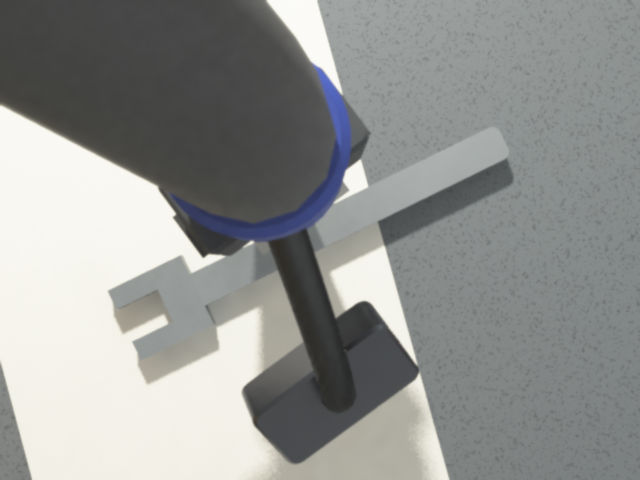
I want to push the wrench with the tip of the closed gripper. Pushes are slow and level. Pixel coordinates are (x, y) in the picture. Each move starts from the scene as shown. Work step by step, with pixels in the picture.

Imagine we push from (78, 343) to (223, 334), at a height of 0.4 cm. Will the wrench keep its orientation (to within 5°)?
Center of mass: (297, 241)
Looking along the push, its line passes 4.5 cm right of the center of mass.
Pushing on the right turns it counterclockwise.
Answer: No

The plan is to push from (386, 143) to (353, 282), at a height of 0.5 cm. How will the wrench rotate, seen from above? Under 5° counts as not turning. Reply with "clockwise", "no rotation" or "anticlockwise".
Center of mass: (297, 241)
Looking along the push, its line passes 3.3 cm left of the center of mass.
Pushing on the left turns it clockwise.
Answer: clockwise

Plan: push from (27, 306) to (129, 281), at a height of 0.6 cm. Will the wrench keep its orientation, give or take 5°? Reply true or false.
Center of mass: (297, 241)
The line of the push goes through the center of mass.
That leaves almost no lever to turn it.
Answer: true

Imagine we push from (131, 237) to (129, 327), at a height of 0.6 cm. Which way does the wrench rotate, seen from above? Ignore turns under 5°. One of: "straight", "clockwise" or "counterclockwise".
Center of mass: (297, 241)
Looking along the push, its line passes 8.4 cm right of the center of mass.
Pushing on the right turns it counterclockwise.
Answer: counterclockwise

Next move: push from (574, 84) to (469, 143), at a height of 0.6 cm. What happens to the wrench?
Center of mass: (297, 241)
The line of the push goes through the center of mass.
That leaves almost no lever to turn it.
Answer: It slides along with almost no turn.
